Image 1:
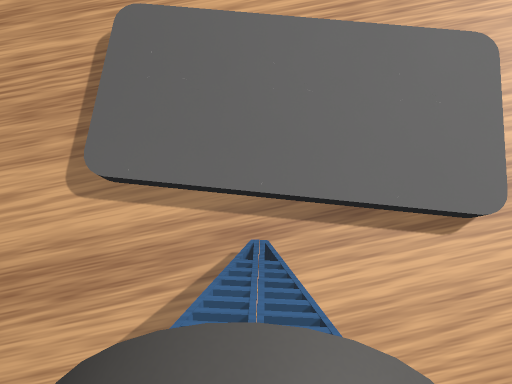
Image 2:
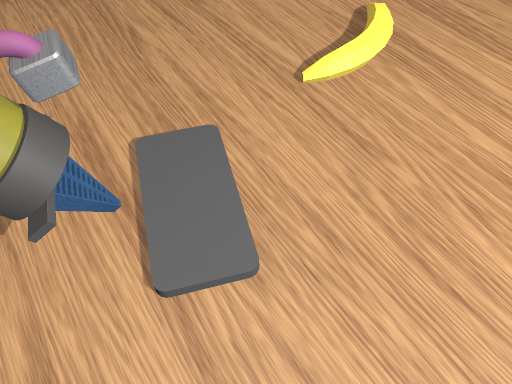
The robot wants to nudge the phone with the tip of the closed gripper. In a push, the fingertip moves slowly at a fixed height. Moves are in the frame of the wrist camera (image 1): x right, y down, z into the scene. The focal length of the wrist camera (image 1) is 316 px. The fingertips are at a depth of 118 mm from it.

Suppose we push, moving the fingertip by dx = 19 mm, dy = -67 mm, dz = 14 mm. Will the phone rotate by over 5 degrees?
No

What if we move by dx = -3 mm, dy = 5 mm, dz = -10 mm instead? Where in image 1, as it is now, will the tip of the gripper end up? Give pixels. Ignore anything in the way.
(251, 268)
